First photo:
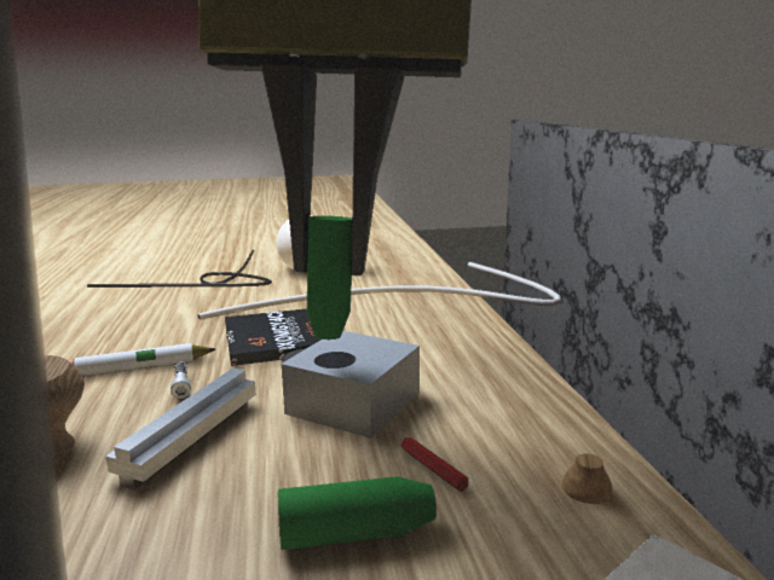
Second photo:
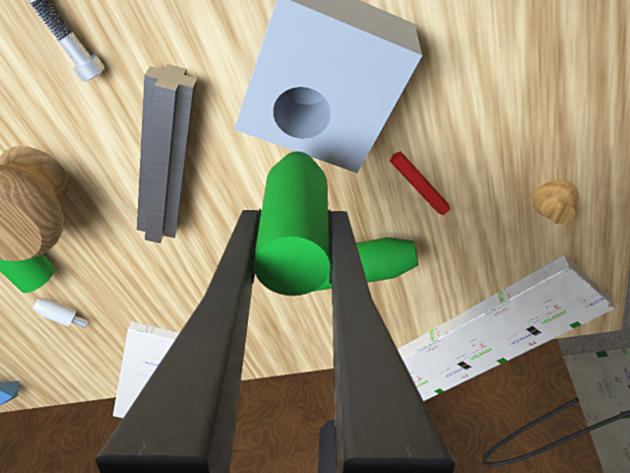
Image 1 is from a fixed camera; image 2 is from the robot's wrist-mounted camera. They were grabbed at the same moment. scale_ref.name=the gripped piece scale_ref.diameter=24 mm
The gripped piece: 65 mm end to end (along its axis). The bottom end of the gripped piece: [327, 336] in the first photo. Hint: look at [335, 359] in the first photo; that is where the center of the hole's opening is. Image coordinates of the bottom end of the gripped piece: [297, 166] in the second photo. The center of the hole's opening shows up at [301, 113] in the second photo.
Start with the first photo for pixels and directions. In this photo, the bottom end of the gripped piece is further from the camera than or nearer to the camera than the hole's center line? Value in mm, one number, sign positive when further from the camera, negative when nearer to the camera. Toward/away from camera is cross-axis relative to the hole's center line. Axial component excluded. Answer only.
-12.8
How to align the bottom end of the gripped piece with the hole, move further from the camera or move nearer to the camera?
further
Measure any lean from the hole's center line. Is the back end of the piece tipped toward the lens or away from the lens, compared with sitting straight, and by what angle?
Away from the lens, 5°
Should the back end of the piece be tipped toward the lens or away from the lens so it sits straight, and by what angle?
Toward the lens, 5°
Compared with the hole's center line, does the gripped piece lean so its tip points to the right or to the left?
left
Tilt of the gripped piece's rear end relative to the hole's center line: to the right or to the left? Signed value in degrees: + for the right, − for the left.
4
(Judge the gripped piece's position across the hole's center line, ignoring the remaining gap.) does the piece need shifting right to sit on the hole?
yes
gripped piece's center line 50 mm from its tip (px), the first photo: [330, 245]
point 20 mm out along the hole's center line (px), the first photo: [333, 327]
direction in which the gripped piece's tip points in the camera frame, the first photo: [-0.05, 0.98, 0.20]
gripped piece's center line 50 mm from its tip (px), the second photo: [293, 239]
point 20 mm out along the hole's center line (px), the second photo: [298, 139]
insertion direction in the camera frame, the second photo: [0.05, -0.67, 0.74]
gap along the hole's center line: 19.9 mm
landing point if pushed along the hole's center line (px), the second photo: [301, 140]
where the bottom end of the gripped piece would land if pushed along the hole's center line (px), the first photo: [329, 369]
